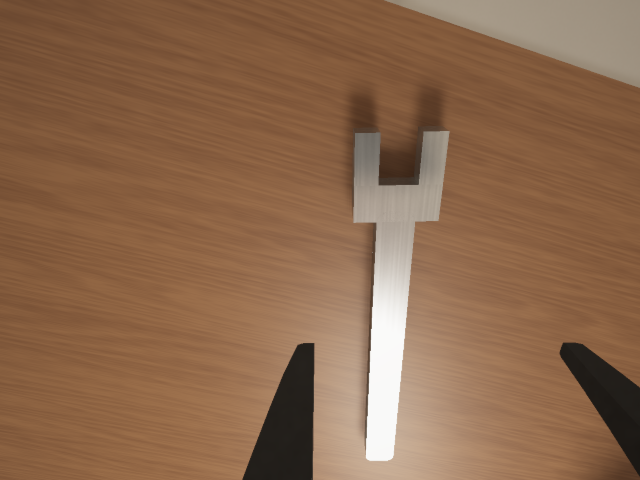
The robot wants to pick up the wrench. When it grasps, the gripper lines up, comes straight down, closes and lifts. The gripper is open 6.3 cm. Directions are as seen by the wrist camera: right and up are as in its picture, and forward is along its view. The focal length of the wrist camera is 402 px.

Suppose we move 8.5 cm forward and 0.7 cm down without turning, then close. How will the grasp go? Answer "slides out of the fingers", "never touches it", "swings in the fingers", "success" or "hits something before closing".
success
